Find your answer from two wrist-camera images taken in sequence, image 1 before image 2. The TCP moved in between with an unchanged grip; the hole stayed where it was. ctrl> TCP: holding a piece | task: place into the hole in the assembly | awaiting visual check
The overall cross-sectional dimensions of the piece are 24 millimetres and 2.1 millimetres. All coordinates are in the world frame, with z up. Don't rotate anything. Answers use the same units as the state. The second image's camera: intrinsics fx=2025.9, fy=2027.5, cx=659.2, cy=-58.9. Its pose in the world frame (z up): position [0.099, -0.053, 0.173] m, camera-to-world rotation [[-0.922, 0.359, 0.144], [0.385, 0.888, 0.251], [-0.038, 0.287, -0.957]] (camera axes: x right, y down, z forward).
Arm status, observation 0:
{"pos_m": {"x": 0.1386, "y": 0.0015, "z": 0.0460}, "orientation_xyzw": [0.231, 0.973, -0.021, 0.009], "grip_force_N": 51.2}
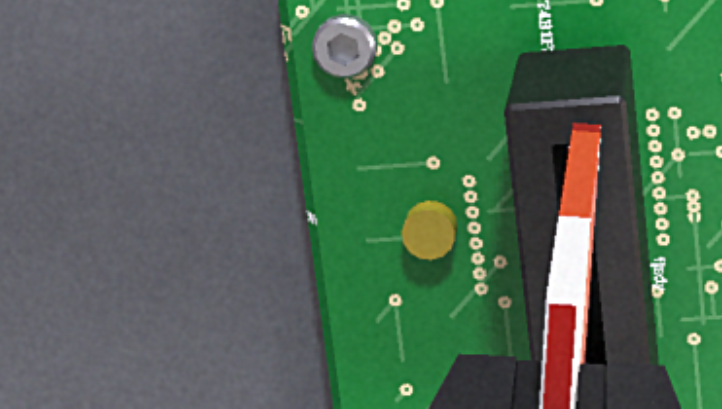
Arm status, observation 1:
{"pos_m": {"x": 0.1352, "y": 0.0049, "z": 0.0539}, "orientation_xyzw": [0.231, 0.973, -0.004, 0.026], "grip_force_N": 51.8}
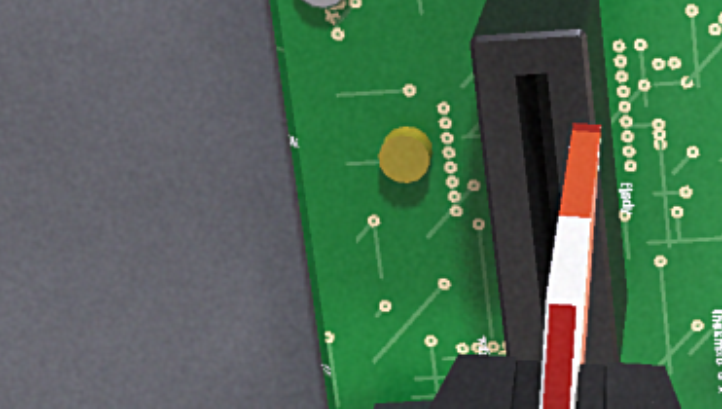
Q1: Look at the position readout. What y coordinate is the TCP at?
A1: 0.0049

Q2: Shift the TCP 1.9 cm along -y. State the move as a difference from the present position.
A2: {"x": 0.0000, "y": -0.0190, "z": 0.0000}
